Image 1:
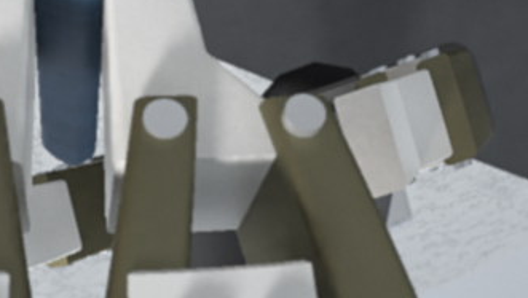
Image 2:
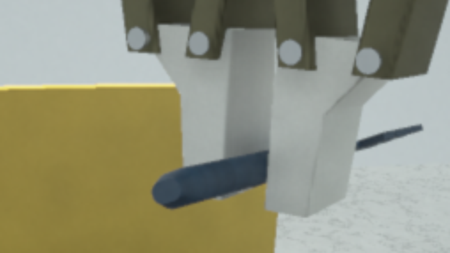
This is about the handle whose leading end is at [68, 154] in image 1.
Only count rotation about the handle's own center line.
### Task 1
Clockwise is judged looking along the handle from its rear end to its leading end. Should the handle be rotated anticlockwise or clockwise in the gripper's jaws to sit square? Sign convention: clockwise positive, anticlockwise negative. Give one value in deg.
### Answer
-26

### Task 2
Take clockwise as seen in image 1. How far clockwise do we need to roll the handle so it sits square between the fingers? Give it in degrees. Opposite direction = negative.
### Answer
-26

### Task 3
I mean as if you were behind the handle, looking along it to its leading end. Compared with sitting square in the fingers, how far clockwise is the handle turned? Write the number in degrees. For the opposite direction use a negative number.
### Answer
26
